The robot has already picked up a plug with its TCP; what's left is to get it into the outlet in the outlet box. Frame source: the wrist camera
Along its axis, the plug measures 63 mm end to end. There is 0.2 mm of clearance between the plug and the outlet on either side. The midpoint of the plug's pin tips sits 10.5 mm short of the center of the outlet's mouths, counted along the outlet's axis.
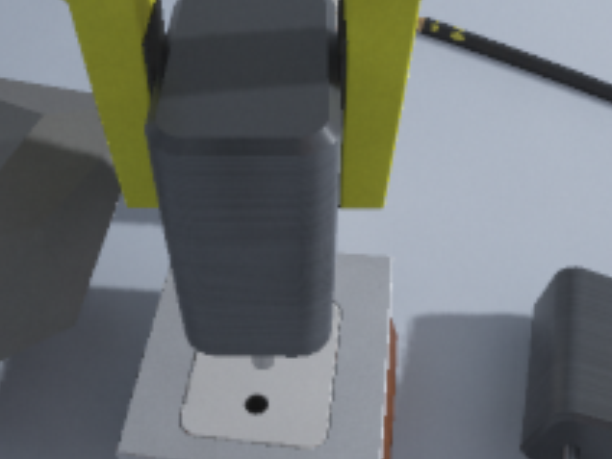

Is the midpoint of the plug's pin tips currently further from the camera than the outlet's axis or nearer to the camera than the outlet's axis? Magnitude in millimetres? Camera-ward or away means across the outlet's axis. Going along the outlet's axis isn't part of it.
3 mm further
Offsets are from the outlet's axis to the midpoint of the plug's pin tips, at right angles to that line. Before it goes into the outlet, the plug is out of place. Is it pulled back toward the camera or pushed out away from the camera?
Pushed out
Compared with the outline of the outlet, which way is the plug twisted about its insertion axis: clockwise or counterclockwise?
It's twisted counterclockwise.
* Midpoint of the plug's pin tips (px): (264, 320)
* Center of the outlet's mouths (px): (263, 364)
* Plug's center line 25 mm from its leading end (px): (259, 235)
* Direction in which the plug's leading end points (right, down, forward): [0.00, 0.70, 0.71]
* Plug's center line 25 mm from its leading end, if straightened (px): (256, 233)
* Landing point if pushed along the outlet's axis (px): (267, 350)
